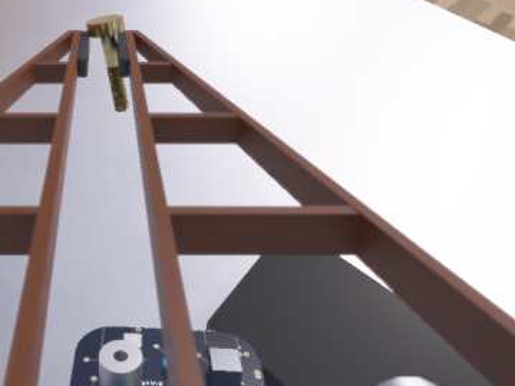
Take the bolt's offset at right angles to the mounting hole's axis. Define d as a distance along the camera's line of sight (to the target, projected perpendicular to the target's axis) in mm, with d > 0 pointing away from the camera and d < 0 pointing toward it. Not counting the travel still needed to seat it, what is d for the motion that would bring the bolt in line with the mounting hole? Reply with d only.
1.1

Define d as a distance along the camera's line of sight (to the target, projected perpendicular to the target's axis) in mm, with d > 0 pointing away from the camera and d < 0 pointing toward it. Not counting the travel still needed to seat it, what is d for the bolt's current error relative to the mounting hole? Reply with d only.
-1.1

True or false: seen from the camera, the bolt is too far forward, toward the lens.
True

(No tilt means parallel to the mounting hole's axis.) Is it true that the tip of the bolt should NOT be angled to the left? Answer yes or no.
no
